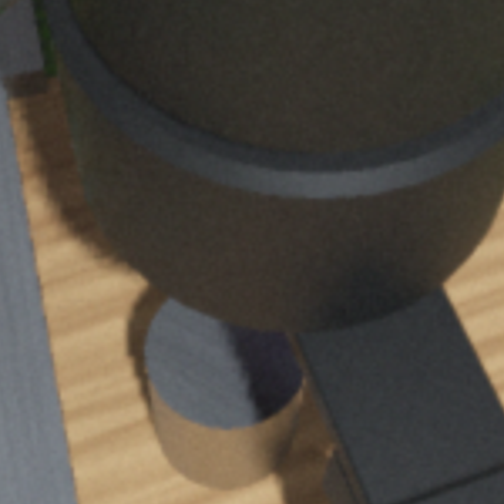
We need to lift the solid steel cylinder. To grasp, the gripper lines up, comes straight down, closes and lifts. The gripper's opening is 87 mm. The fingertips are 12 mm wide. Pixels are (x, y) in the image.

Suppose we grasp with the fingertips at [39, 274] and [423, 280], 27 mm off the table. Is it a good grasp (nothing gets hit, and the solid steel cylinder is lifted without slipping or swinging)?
No
